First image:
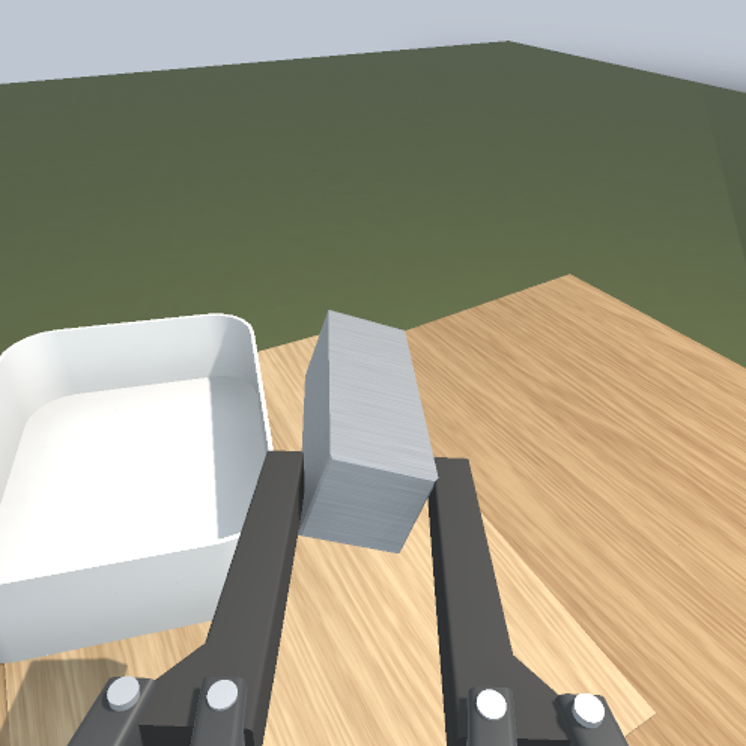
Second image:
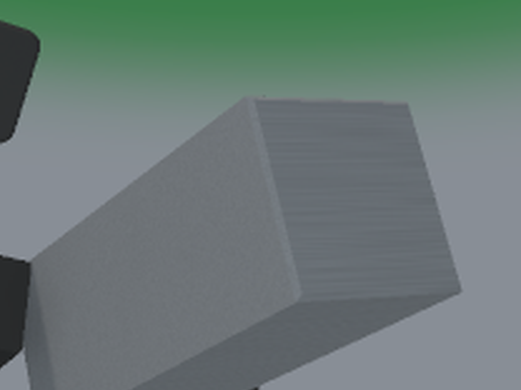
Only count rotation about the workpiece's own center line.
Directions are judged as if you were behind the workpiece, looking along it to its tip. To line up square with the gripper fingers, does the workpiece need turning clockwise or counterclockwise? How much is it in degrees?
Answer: Counterclockwise, 17°

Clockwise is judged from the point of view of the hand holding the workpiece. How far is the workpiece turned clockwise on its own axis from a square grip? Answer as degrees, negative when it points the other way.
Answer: 17

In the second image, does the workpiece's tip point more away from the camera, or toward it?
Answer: Toward

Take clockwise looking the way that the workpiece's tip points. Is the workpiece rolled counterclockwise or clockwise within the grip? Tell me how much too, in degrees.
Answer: Clockwise, 17°

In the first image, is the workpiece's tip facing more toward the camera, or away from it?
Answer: Away
